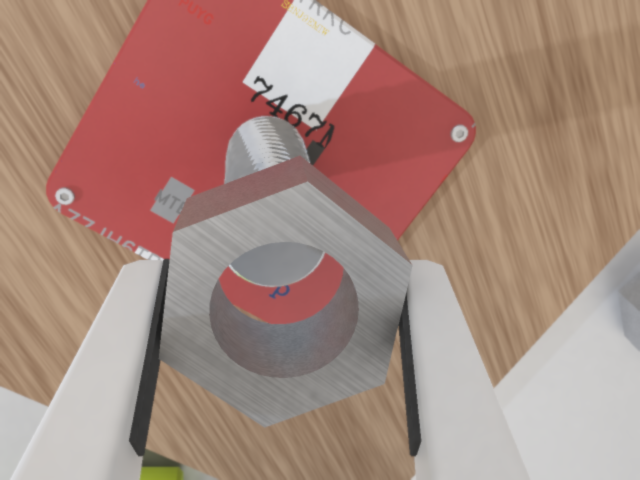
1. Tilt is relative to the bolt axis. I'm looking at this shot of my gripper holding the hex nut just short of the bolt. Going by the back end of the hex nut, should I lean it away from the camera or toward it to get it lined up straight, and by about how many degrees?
Away from the camera, 5°
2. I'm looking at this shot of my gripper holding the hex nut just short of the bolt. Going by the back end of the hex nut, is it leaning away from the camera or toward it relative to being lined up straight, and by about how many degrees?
Toward the camera, 5°
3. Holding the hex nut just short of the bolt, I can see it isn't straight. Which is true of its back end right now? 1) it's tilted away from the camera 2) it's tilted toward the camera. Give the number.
2
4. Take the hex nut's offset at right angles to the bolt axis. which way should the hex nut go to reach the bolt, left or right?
left
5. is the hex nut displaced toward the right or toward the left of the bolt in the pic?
toward the right
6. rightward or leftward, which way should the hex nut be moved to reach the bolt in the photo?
leftward
